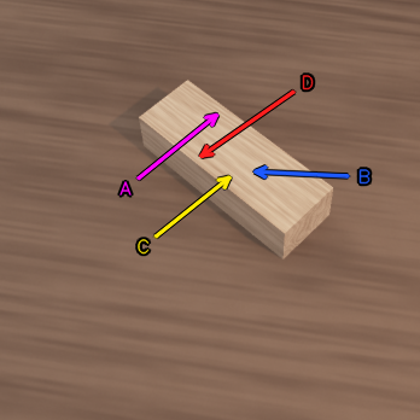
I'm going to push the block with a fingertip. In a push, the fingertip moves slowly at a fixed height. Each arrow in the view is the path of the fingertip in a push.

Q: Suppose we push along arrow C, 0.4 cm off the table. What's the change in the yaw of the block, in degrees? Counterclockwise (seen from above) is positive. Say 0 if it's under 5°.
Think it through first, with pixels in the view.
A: The push goes from [156, 236] to [229, 177].
In the view, it goes mostly right.
The center of mass is at [233, 165]. Projected to the push's height, it's at [233, 174].
The push's line passes through the center of mass.
Pushing right, through the center of mass, slides it with almost no turn.
Answer: 0
